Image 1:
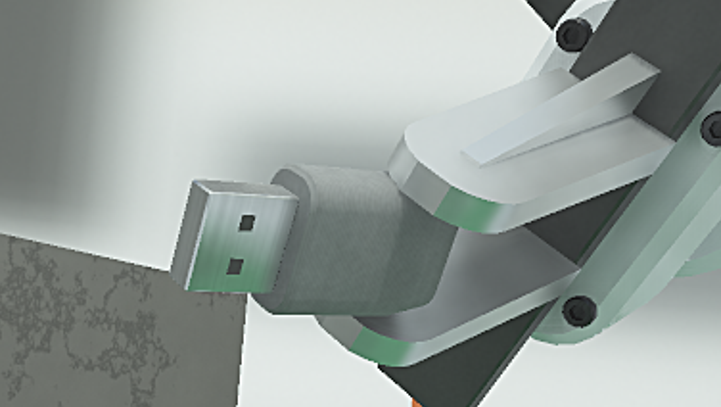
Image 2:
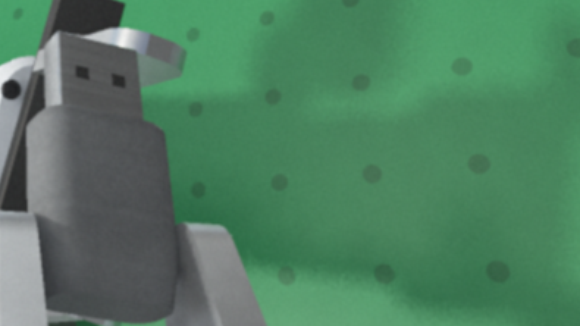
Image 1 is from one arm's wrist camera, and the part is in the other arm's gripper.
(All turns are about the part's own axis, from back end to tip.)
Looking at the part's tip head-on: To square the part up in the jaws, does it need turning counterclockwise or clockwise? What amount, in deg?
17 degrees clockwise
